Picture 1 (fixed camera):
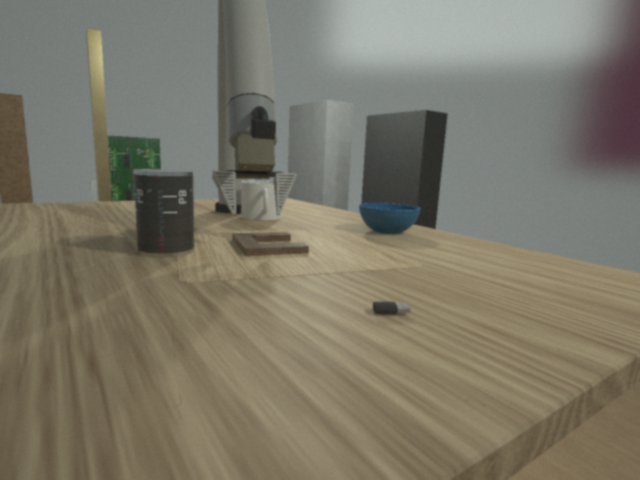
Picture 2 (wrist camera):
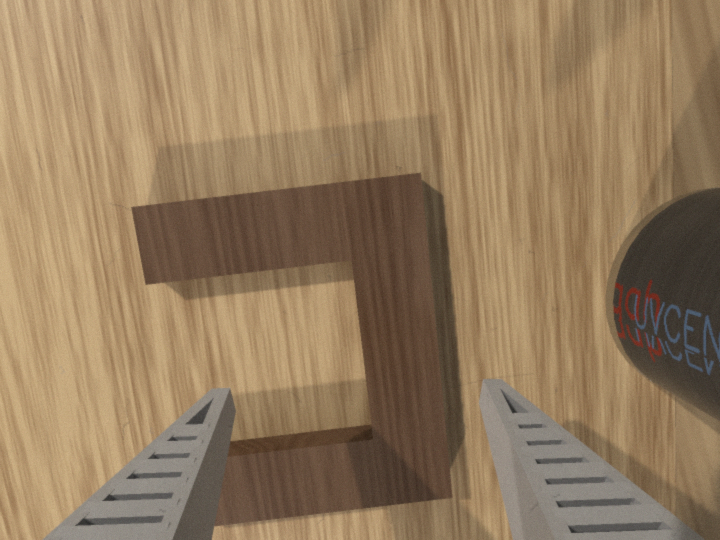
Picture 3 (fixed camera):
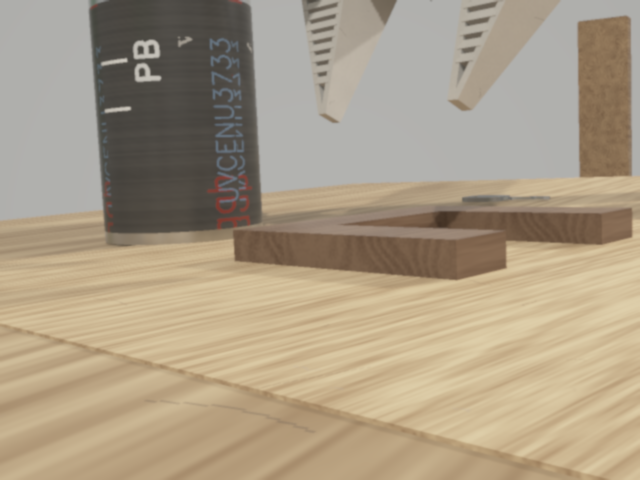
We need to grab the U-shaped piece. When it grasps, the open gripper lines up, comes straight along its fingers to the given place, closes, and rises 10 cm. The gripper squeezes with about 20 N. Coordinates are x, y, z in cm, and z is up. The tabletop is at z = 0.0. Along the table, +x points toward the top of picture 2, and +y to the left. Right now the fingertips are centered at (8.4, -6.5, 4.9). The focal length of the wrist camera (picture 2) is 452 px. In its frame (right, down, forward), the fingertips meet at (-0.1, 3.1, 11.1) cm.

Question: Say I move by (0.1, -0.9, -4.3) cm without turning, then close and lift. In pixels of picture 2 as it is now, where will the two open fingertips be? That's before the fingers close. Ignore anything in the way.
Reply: (291, 342) and (470, 337)

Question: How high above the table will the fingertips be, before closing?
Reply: 0.7 cm

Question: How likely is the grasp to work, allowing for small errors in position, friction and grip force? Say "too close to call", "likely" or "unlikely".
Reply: likely

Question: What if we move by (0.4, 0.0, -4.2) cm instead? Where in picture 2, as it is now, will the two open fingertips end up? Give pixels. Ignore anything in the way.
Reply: (265, 336) and (445, 330)

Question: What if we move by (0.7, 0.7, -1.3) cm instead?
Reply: (219, 354) and (443, 347)
